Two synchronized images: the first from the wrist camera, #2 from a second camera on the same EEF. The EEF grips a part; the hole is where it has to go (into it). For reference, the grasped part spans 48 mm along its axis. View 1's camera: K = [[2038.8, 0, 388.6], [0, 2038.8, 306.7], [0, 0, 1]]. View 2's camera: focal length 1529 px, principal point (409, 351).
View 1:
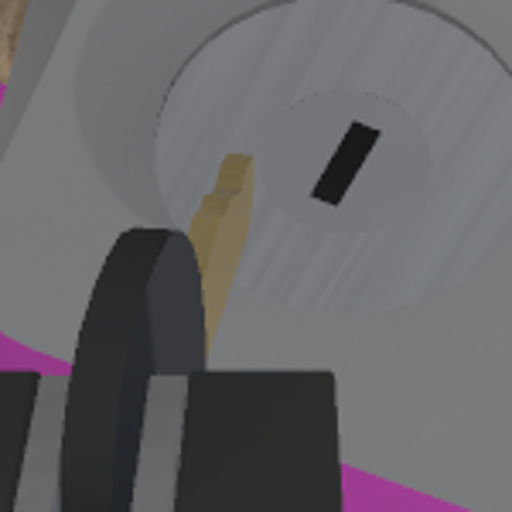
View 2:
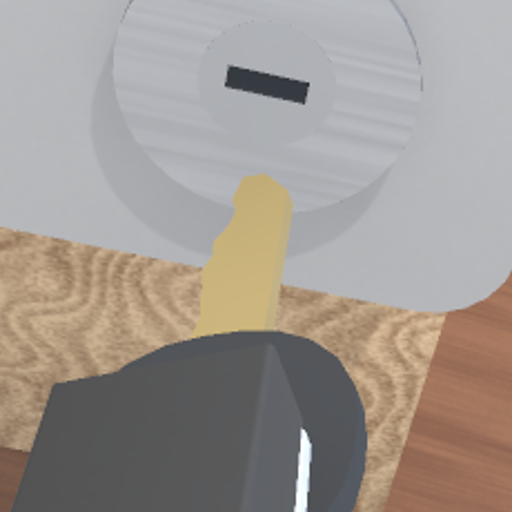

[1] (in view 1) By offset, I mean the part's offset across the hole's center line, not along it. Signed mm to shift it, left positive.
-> -7.9 mm
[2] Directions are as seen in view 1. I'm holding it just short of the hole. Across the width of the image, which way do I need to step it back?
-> To the right.
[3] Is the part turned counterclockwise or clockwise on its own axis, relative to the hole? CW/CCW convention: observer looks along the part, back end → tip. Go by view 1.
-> Counterclockwise
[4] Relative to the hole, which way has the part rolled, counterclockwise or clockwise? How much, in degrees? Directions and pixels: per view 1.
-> Counterclockwise, 27°
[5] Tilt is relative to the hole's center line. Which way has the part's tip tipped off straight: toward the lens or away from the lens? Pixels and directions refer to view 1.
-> Away from the lens, by 3°.
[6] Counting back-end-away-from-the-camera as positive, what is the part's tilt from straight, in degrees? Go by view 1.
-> -3 degrees
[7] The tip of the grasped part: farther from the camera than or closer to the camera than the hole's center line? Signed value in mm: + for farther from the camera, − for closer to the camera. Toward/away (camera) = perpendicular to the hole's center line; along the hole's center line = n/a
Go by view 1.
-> -2.3
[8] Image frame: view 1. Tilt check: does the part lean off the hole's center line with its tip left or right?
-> Right
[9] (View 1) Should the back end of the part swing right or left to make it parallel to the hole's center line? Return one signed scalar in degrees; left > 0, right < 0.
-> -7
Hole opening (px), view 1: (345, 163)
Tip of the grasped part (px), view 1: (241, 167)
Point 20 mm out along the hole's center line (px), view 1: (343, 323)
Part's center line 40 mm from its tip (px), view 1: (122, 506)
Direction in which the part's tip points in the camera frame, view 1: [0.12, -0.56, 0.82]
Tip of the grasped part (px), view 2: (257, 183)
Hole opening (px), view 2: (267, 84)
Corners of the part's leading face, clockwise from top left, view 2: (243, 177), (265, 173), (271, 188), (249, 192)
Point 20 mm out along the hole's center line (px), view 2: (245, 198)
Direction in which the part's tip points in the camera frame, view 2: [0.05, -0.73, 0.69]
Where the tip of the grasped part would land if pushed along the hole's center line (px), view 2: (262, 157)
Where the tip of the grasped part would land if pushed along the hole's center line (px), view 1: (244, 133)
